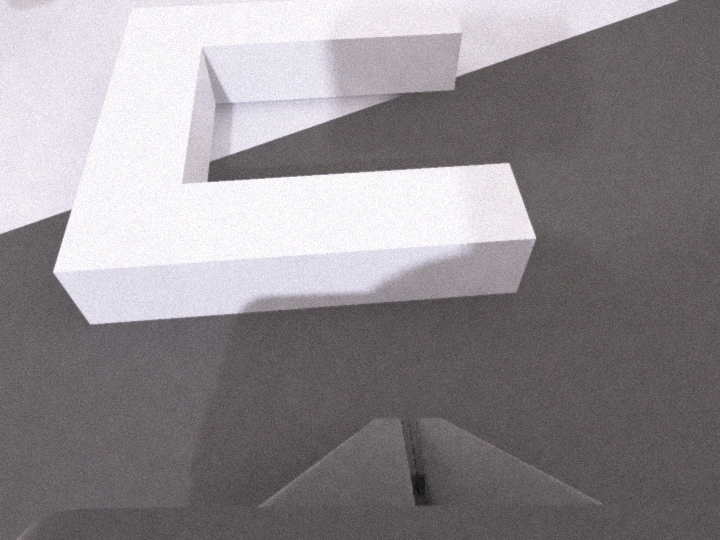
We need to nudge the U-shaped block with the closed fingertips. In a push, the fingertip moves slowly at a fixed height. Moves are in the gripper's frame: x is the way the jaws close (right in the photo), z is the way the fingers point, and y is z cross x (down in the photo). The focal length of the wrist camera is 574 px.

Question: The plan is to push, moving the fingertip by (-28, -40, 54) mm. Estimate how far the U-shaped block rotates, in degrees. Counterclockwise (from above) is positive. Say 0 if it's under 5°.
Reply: 0
